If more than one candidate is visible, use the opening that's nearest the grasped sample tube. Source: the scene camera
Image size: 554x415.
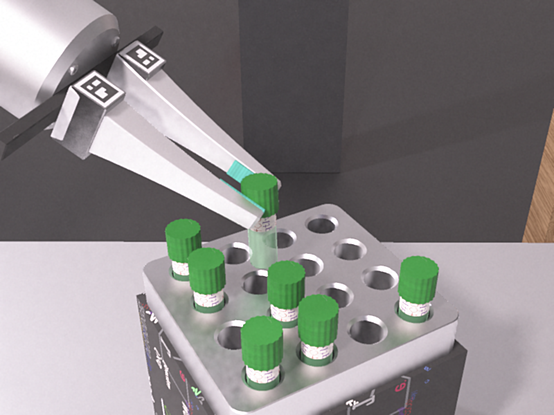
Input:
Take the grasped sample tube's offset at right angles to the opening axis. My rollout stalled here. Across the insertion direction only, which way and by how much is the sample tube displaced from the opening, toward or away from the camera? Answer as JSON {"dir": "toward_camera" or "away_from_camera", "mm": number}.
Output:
{"dir": "away_from_camera", "mm": 5}

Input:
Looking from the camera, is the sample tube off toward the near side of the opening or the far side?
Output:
Far side

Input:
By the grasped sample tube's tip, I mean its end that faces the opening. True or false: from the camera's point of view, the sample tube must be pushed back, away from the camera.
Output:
False

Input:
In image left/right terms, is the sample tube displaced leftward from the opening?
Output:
No

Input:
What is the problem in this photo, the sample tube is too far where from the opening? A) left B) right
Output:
B

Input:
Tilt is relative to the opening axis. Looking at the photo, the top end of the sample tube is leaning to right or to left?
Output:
left

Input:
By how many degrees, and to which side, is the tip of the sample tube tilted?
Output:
2° to the right

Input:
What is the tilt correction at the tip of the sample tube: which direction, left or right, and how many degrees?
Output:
Left, 2°

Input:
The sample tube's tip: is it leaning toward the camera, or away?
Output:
toward

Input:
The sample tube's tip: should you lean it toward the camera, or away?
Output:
away
